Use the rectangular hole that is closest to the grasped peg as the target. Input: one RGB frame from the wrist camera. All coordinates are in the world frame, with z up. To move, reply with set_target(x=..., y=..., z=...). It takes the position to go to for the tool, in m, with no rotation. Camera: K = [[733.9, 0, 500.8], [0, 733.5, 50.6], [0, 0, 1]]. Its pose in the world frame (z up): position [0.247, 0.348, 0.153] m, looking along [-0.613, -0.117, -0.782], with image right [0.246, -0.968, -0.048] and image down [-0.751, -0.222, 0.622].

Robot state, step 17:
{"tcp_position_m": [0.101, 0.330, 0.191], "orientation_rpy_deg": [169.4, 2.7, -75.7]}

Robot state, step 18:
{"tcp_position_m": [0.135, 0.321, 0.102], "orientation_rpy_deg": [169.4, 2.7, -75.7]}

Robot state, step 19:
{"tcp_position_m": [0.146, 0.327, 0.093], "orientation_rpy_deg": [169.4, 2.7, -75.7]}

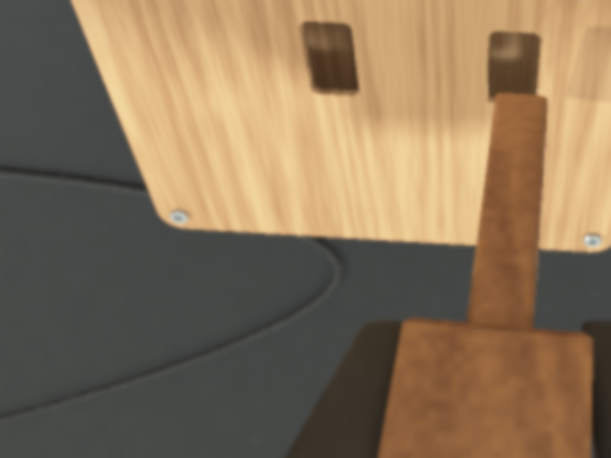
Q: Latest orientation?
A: [169.4, 2.7, -75.7]
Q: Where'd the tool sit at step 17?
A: [0.101, 0.330, 0.191]
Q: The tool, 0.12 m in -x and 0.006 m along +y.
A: set_target(x=0.026, y=0.333, z=0.093)
